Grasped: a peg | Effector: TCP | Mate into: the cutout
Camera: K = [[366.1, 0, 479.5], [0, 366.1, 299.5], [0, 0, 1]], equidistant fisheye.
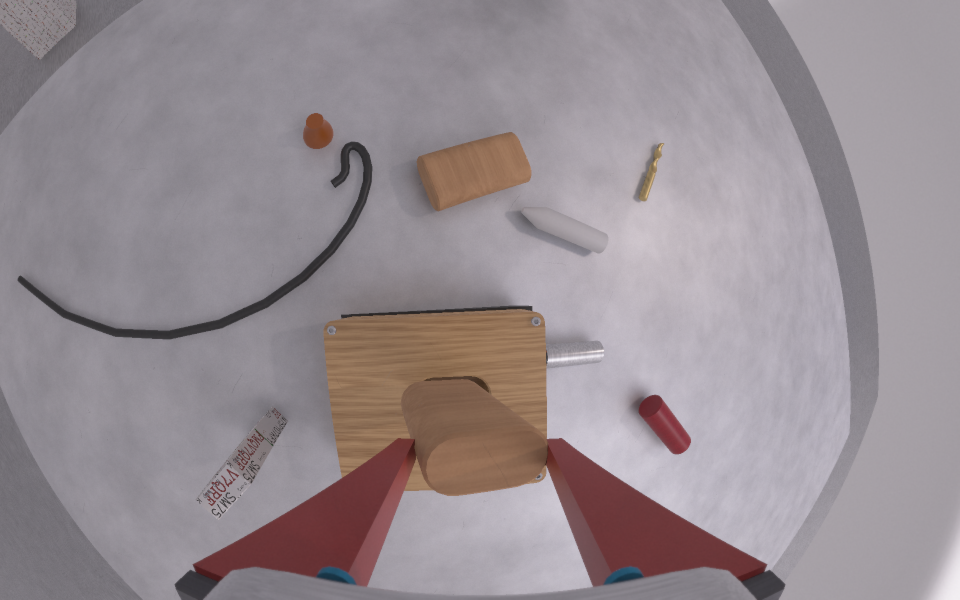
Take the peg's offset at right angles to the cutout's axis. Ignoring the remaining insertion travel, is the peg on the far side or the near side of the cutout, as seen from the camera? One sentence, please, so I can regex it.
It is on the near side.

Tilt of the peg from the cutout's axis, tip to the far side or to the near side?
Far side

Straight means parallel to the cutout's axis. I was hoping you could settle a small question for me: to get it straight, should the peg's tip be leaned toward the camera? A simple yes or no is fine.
Yes

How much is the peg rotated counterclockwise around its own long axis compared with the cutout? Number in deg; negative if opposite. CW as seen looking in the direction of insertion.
-3

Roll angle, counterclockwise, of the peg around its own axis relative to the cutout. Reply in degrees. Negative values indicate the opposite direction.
-3

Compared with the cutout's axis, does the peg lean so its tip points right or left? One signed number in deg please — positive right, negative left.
-13

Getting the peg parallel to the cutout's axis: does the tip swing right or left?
Right

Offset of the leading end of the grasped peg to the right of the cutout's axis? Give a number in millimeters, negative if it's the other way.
-5
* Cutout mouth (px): (452, 396)
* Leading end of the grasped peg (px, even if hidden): (442, 401)
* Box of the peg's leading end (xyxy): [403, 381, 479, 420]
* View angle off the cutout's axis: 16°
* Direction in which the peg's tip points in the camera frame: [-0.29, 0.00, 0.96]
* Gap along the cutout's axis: 23 mm
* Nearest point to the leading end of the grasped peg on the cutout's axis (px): (451, 409)
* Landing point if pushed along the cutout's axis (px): (443, 389)
